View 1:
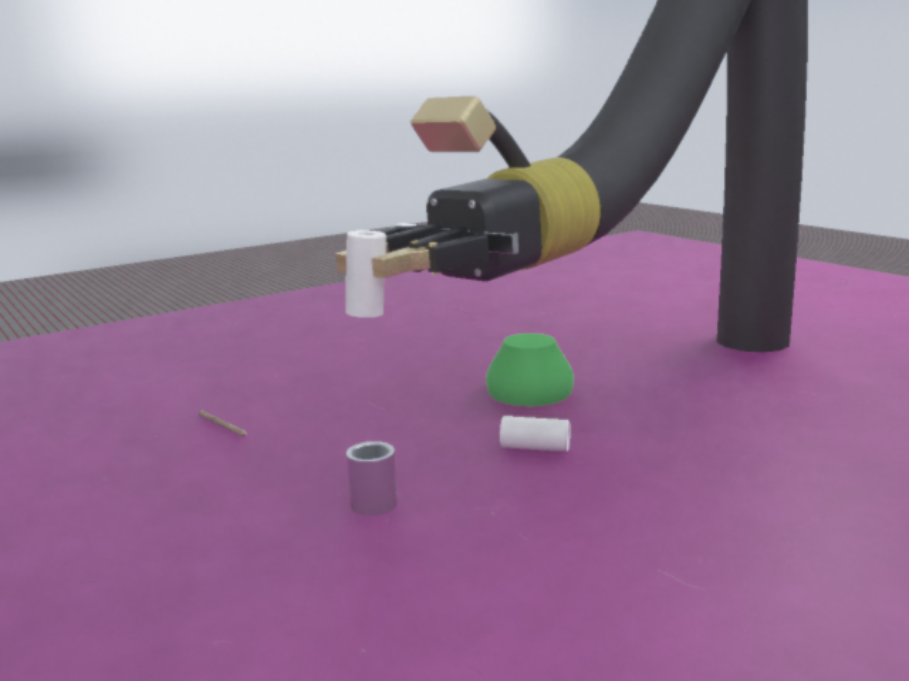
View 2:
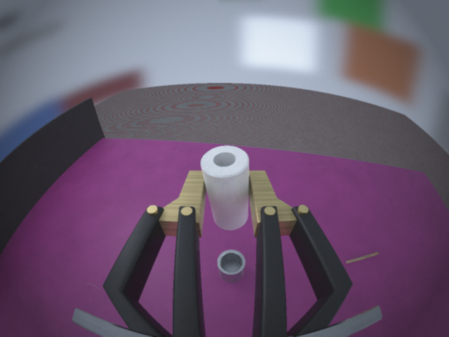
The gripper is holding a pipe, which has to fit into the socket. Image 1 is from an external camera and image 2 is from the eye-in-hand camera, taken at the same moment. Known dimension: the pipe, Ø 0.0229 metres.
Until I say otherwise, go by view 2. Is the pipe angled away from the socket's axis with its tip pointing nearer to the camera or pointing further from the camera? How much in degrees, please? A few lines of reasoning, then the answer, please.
If it were straight, the pipe would be seen about 36° from end-on
It's seen about 33° from end-on
Its top leans 36 - 33 = 3° nearer to the camera, so its tip points further from the camera
Answer: Further, 3°
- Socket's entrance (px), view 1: (370, 451)
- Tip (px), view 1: (364, 312)
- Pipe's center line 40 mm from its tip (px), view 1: (366, 247)
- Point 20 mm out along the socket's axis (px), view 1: (368, 422)
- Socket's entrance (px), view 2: (231, 261)
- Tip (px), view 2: (230, 215)
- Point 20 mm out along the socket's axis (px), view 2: (231, 254)
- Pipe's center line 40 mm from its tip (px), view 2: (225, 171)
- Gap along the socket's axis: 90.8 mm
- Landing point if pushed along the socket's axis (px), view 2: (231, 263)
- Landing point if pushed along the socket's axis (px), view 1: (373, 450)
